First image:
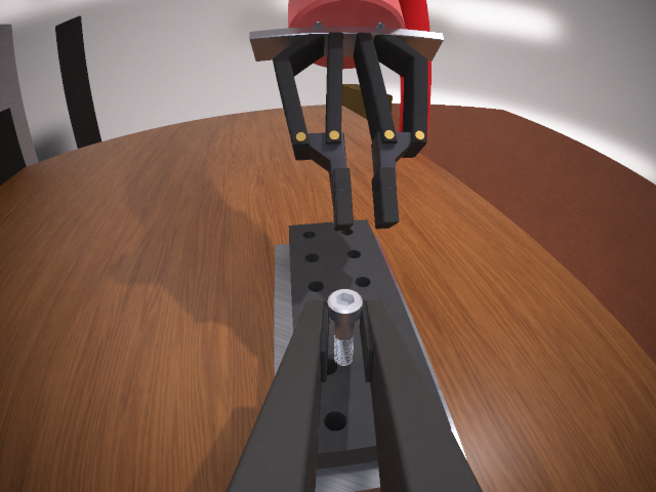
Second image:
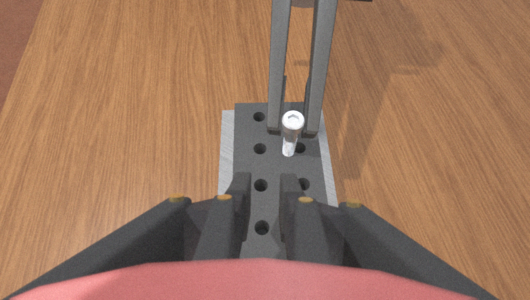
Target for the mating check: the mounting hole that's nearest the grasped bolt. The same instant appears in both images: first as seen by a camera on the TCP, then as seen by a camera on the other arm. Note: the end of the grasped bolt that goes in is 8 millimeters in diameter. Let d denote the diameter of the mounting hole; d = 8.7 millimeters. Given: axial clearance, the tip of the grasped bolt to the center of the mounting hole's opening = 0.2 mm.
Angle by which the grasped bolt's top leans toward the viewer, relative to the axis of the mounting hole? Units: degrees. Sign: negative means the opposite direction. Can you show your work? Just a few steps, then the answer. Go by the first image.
Bottom at [343, 359]
30 mm back along its center line: [344, 312]
If it were straight, that would be at [345, 313]
The difference has a component of 0.9 px away from the viewer
At about 2.0 px/mm, that's 0.9 / 2.0 = 0.4 mm
Its top leans asin(0.4 / 30) = 1° that way, so its bottom points toward the viewer
Final answer: -1
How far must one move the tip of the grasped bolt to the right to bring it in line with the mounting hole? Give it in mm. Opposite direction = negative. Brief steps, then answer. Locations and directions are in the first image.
Bottom at [343, 359], mounting hole at [327, 366]
Gap along the axis ≈ 0.2 mm
Pushed straight in, it lands at [343, 359]
Its miss has a component of 16.3 px to the right
Scale that way ≈ 2.32 px/mm
Offset = 16.3 / 2.32 = 7.0 mm
Final answer: -7.0
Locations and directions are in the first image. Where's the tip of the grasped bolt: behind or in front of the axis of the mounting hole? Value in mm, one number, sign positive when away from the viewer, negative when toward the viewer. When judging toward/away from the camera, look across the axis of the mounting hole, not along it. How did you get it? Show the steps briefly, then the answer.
The first image: bottom at [343, 359], mounting hole at [327, 366]
The second image: bottom at [288, 151], mounting hole at [299, 147]
Let g be the gap along the axis, d the offset away from the first image's camera, and s the offset to the right in the first image
s ≈ 7.0 mm
In the first image it looks 3.1 mm out along the axis: 0.54 g + 0.84 d - 0.04 s = 3.1
In the second image it looks -4.0 mm out along the axis: 0.52 g - 0.85 d - 0.12 s = -4.0
Solving: g = 0.2 mm, d = 3.9 mm
Final answer: 3.9
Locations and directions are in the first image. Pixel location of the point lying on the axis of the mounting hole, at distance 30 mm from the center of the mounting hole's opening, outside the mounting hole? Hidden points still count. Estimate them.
[325, 321]
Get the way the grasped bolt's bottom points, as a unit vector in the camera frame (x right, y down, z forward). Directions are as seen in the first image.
[0.02, 0.83, 0.56]
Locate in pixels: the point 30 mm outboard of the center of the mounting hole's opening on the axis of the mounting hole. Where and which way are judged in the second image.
[304, 121]
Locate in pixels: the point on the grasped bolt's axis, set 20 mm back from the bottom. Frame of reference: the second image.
[290, 135]
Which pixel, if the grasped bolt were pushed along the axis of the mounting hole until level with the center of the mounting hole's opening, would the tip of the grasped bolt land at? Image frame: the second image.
[288, 151]
